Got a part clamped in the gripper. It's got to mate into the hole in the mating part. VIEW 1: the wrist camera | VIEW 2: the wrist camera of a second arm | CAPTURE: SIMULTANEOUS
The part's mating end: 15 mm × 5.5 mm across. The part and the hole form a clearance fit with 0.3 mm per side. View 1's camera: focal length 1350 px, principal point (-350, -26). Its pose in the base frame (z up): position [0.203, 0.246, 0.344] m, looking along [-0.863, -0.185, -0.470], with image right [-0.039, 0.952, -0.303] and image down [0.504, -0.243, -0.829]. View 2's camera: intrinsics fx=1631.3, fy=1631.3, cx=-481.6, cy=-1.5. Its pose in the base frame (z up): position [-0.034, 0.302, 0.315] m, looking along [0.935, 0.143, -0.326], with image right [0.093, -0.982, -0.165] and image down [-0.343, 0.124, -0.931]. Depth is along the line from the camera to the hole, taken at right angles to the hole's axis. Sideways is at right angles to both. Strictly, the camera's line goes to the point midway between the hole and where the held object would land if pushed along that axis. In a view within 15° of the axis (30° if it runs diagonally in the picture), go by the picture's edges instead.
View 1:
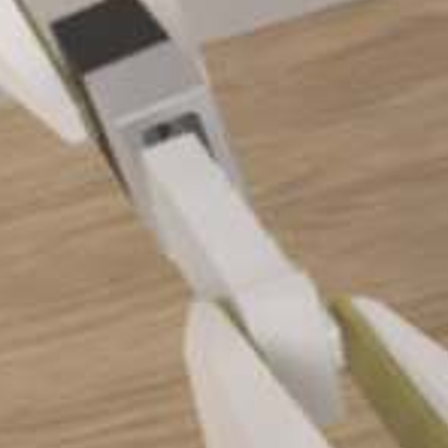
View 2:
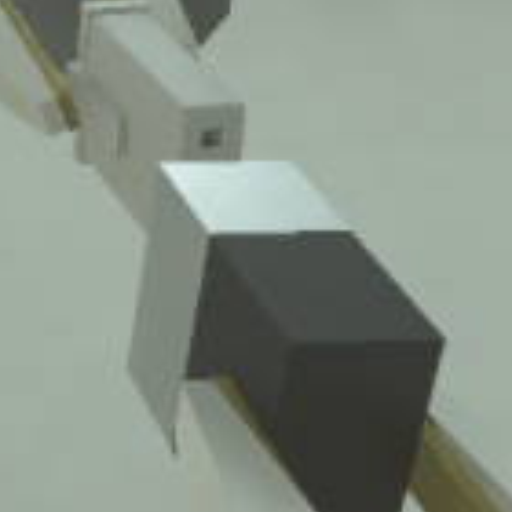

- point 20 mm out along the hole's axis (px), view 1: (272, 295)
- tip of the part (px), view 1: (182, 195)
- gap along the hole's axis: 6 mm
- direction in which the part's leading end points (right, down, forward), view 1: [-0.06, -0.47, 0.88]
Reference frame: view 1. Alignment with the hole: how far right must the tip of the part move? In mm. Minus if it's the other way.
+2
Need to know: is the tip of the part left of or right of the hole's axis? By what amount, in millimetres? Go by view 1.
left, 2 mm
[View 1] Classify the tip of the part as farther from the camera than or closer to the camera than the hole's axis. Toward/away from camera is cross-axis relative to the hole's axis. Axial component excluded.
closer
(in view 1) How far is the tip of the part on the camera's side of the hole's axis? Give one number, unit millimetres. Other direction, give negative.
+4
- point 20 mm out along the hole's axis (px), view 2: (120, 144)
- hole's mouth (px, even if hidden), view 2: (203, 265)
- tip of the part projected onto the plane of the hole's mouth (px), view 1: (158, 161)
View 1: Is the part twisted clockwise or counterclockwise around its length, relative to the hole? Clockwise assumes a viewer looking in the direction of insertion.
clockwise
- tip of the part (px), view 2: (208, 186)
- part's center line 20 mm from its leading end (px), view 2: (121, 94)
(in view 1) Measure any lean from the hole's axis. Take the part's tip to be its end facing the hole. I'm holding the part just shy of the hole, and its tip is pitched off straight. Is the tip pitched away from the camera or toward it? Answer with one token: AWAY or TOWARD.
TOWARD
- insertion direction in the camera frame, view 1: [-0.02, -0.41, 0.91]
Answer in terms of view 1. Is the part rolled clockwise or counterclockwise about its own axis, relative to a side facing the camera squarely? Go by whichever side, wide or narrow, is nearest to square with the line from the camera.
clockwise
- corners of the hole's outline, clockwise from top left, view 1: (139, 131), (196, 108), (238, 222), (183, 244)
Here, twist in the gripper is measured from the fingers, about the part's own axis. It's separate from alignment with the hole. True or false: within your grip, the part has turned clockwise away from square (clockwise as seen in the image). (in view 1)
False
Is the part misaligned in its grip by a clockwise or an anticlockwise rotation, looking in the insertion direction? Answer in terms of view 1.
Anticlockwise
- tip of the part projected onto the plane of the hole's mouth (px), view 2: (239, 227)
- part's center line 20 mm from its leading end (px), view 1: (275, 334)
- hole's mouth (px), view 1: (190, 178)
